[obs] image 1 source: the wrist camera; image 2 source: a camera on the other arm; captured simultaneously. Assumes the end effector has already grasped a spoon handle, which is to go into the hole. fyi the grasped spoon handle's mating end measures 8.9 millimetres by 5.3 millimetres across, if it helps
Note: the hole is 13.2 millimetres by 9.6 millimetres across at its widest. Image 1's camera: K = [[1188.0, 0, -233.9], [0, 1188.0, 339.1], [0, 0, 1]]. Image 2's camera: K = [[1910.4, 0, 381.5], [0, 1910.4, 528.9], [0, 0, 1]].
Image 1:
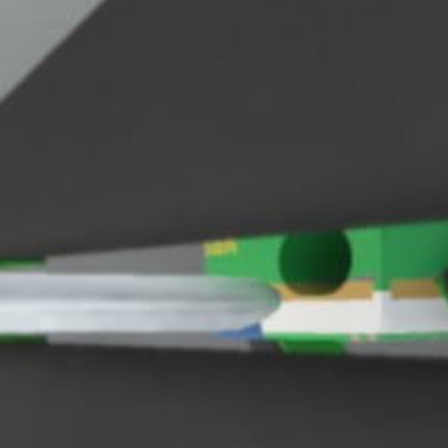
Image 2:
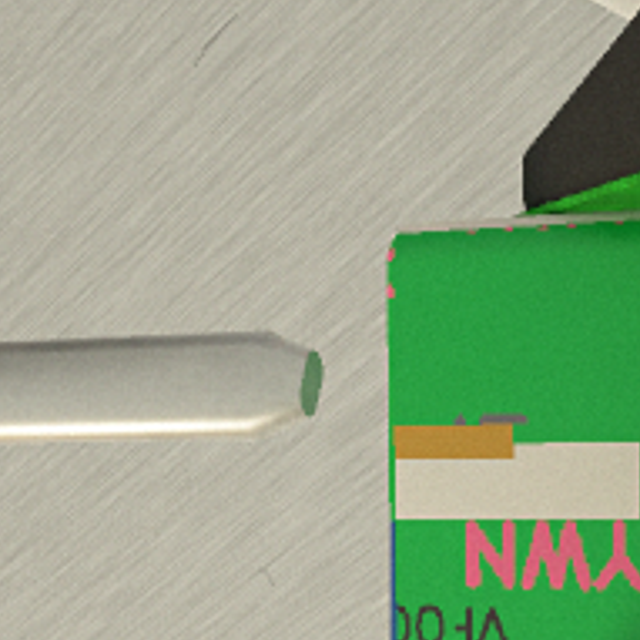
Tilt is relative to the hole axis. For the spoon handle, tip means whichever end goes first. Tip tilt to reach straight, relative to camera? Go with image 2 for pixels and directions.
1.5° away from the camera.

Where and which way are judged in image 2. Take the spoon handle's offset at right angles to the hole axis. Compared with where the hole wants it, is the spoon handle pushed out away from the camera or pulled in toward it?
Pulled in
